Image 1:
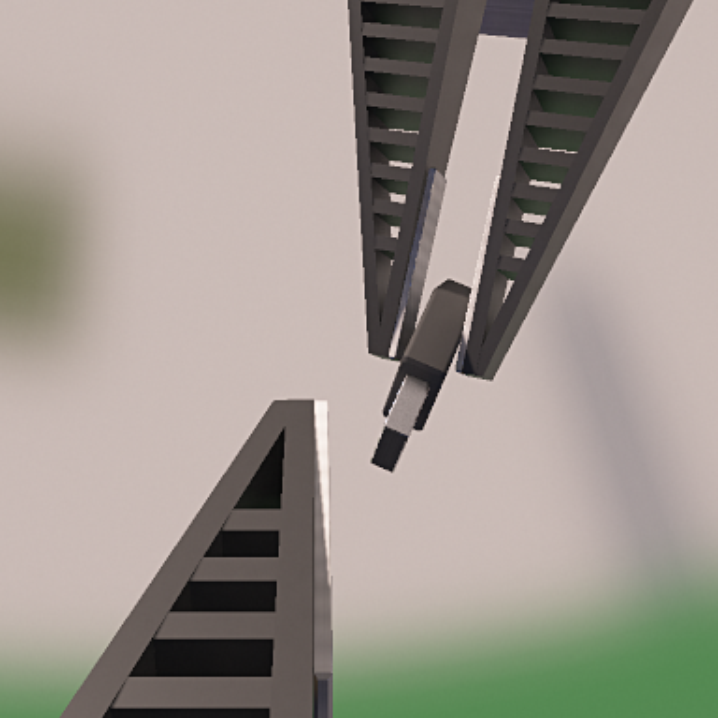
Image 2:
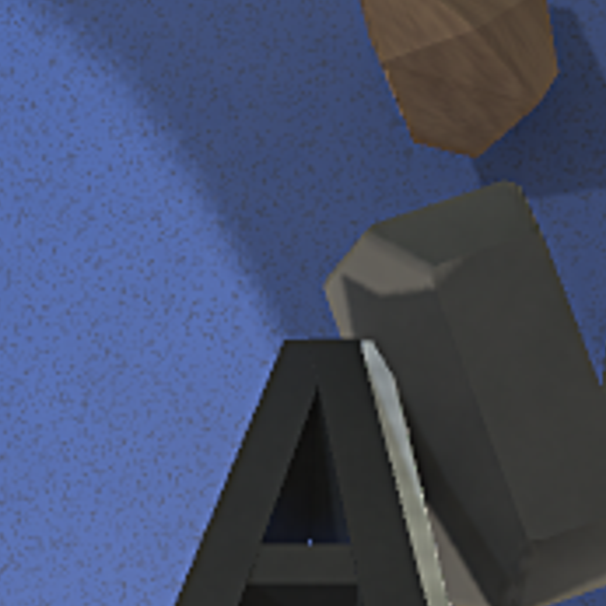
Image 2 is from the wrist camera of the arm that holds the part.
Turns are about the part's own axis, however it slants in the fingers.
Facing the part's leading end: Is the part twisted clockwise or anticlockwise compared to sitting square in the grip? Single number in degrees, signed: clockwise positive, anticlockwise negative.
+19
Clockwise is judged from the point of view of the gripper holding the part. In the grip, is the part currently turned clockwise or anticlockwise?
Anticlockwise
